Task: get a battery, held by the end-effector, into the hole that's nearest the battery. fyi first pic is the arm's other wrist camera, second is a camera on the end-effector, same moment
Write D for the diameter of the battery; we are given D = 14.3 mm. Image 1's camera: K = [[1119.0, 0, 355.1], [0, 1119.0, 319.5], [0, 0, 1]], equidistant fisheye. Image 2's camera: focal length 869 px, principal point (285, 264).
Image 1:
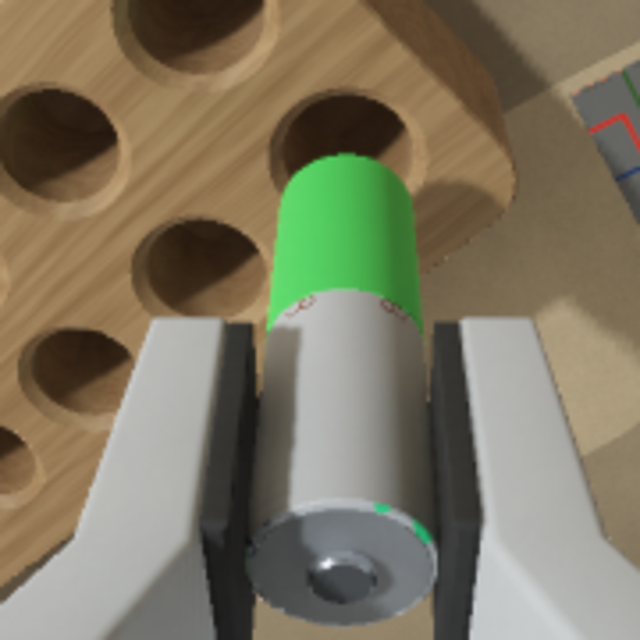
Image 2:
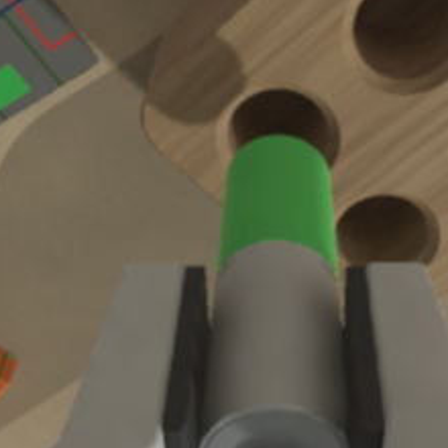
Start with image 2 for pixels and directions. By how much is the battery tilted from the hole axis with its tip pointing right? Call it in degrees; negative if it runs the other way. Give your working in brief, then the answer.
Tip at (278, 180)
30 mm back along its center line: (276, 321)
If it were straight, that would be at (276, 321)
The difference has a component of 0.3 px left
At about 9.09 px/mm, that's 0.3 / 9.09 = 0.0 mm
Its back end leans asin(0.0 / 30) = 0° that way
Answer: 0
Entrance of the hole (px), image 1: (347, 160)
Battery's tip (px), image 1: (346, 211)
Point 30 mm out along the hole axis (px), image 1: (345, 312)
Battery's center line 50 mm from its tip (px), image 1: (342, 570)
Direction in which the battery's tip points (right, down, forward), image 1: [0.00, -0.60, 0.80]
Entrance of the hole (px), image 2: (278, 140)
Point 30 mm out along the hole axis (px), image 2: (276, 260)
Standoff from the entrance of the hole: 11.5 mm
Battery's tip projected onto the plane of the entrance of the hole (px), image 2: (278, 140)
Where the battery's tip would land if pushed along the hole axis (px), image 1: (347, 161)
